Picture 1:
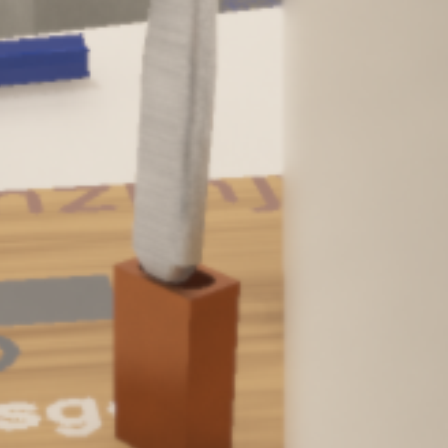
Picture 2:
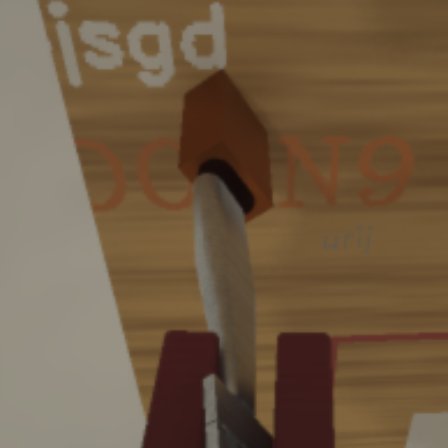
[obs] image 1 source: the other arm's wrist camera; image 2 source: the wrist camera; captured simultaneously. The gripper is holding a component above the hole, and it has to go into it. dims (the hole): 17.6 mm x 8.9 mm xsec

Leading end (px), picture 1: (165, 274)
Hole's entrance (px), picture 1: (176, 272)
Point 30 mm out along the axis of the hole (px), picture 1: (180, 111)
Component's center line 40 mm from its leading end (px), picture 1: (180, 47)
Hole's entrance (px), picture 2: (227, 188)
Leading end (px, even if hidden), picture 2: (217, 194)
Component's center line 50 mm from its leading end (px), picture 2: (230, 319)
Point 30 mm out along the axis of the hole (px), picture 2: (227, 266)
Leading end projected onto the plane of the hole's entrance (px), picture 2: (217, 193)
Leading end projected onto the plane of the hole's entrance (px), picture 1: (165, 276)

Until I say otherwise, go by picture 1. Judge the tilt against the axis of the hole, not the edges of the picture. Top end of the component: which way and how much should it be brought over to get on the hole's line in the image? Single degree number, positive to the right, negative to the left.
-3°

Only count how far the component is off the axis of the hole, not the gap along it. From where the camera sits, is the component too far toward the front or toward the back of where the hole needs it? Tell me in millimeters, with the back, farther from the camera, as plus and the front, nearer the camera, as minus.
-1.8 mm

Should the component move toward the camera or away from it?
away

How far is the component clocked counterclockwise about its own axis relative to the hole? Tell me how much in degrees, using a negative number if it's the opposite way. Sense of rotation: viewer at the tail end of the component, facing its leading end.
-3

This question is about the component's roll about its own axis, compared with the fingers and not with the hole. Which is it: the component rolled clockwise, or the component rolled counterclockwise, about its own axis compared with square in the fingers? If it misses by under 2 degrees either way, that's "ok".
Counterclockwise

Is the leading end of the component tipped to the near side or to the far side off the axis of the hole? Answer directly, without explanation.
Near side

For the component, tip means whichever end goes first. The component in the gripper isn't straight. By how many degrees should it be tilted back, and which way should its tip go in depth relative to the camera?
6°, tip away from the camera

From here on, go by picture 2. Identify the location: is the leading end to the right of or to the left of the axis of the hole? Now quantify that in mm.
Left, 2.3 mm
